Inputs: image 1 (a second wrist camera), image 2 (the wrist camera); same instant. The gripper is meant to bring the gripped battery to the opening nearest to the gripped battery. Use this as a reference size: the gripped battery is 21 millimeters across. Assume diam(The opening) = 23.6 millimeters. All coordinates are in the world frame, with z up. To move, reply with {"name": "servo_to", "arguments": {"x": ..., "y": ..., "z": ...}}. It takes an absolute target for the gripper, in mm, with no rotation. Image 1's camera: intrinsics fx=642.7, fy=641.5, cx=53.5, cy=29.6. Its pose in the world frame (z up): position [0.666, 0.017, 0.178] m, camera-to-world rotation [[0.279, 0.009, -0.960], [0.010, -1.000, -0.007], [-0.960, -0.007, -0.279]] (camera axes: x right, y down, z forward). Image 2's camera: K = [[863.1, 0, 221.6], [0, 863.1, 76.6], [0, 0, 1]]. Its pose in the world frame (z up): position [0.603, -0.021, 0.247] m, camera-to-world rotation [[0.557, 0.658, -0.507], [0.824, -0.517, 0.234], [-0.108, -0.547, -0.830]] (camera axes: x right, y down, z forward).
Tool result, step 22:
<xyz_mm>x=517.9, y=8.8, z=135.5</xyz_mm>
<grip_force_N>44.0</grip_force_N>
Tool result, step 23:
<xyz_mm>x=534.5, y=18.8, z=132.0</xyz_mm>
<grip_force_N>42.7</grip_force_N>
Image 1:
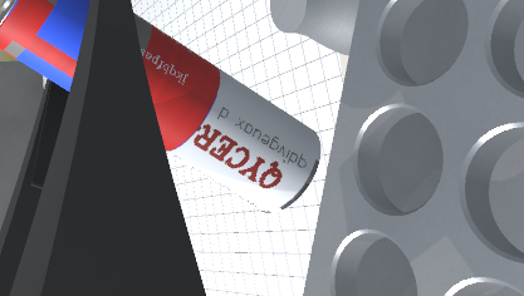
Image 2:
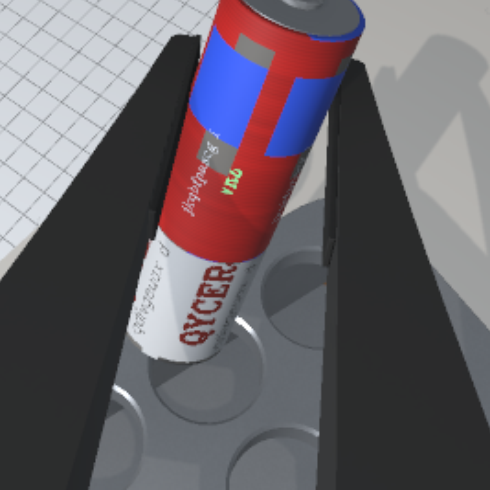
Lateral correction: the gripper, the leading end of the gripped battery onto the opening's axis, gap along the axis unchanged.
{"name": "servo_to", "arguments": {"x": 537.3, "y": 25.9, "z": 130.5}}
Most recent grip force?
42.7 N
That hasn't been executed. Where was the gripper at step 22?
x=517.9, y=8.8, z=135.5
